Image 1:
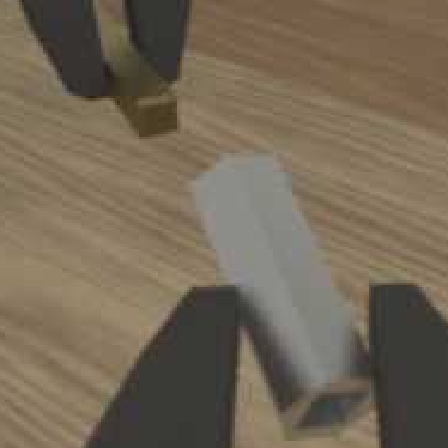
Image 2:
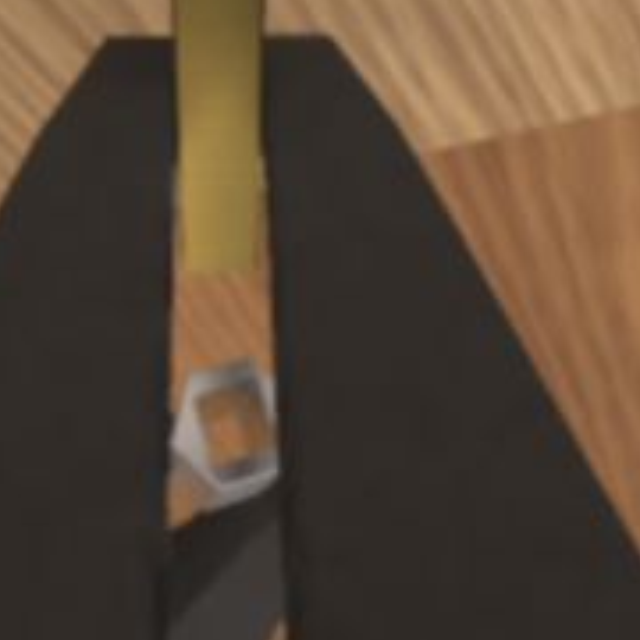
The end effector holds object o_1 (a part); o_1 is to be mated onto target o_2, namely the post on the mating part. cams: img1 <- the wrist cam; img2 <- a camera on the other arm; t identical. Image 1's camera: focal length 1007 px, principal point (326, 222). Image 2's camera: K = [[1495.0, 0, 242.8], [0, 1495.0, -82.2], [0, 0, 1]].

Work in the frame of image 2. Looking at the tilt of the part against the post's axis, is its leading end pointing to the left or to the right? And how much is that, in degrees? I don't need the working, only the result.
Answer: 3.4° right

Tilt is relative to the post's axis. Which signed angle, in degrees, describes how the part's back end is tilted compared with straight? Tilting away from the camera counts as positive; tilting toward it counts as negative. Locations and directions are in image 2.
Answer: +18.6°

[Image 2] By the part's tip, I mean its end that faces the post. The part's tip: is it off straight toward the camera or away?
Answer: Toward, by 18.6°.

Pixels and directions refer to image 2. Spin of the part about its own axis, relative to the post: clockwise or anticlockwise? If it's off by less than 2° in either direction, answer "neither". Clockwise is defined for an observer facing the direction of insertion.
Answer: Clockwise

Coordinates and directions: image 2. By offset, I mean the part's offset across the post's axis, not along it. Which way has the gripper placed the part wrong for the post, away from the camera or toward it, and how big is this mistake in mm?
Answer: Toward the camera, 2.7 mm.

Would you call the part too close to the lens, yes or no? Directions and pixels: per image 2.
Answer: Yes

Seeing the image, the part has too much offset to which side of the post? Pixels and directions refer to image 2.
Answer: The right

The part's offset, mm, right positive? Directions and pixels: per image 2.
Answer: 1.2 mm

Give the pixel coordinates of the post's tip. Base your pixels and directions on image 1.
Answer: (159, 118)

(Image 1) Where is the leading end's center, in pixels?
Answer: (235, 185)

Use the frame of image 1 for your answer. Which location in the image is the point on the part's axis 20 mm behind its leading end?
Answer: (289, 309)

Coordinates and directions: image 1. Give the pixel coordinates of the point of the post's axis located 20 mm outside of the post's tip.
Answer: (205, 177)

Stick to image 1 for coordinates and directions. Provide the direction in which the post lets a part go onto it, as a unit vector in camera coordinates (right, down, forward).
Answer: [-0.44, -0.48, 0.76]

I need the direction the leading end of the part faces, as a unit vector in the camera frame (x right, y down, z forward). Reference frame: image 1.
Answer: [-0.36, -0.73, 0.58]

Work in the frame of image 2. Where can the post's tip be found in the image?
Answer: (220, 243)

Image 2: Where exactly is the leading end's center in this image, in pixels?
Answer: (234, 420)

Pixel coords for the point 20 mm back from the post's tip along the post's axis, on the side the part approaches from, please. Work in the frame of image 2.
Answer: (222, 355)

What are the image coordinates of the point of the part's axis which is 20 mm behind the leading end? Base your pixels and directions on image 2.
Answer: (223, 441)

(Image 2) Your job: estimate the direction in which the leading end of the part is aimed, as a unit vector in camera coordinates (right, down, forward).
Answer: [0.07, -0.42, -0.91]

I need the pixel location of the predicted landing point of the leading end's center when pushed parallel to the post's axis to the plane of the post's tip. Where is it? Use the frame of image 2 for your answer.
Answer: (234, 271)

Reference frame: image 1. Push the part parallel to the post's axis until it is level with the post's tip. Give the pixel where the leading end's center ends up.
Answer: (165, 100)

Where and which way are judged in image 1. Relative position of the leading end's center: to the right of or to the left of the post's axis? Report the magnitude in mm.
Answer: 1.2 mm right

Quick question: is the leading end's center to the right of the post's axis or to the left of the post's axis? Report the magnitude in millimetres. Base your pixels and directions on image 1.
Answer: 1.2 mm right
